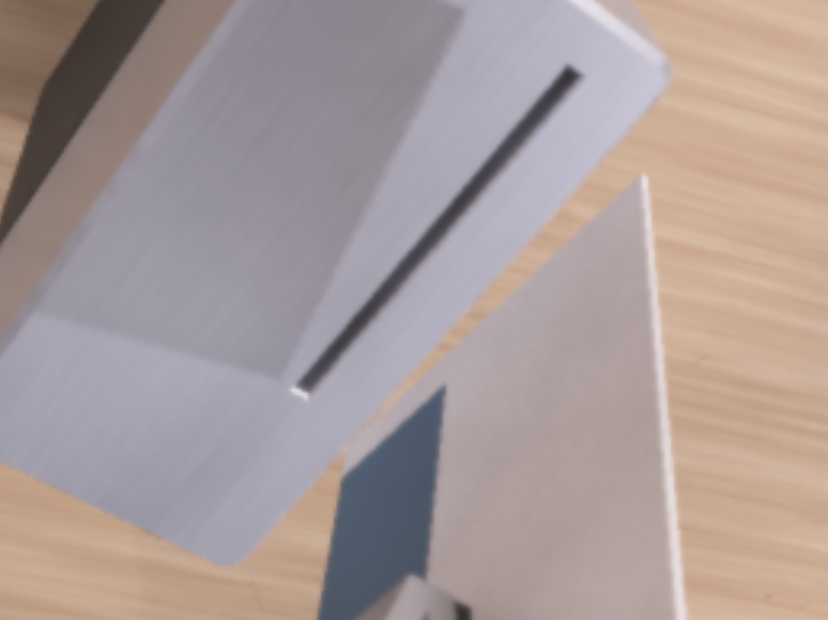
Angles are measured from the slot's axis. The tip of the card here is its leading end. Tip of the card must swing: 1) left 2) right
1

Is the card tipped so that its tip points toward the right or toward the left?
Its tip points toward the right.

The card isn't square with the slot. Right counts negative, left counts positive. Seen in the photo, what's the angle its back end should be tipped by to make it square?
-10.7°

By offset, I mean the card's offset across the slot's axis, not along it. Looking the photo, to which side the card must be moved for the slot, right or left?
Left

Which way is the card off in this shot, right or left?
It's off to the right.

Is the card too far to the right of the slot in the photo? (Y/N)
Y

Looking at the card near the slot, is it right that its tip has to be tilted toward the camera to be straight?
No

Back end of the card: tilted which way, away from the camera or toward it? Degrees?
Away from the camera, 3.1°

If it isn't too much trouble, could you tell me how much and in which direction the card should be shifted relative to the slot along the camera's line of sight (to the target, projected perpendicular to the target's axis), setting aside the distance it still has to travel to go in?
4 mm toward the camera

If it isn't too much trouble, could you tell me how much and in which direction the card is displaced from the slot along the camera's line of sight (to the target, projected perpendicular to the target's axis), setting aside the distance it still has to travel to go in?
4 mm away from the camera
